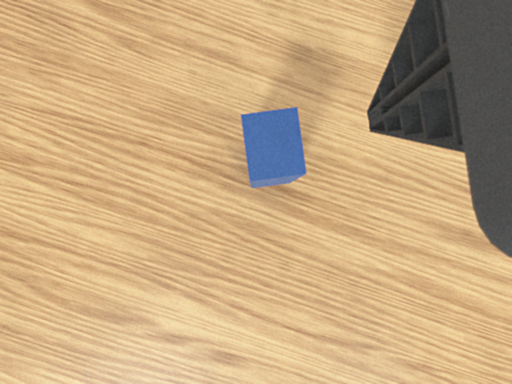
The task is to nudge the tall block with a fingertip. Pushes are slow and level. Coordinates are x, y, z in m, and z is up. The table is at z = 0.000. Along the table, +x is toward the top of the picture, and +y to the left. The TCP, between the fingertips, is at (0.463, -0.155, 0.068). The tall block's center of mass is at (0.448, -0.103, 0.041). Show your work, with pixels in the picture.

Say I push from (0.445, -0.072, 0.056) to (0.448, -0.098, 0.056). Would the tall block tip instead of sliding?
Center of mass: (270, 155)
Path: (213, 159) to (262, 152)
The push is 0.056 m up, and the edge of the base is 0.013 m past the center of mass.
Tipping takes table friction over about 0.2, and most tables have more.
Answer: Yes.
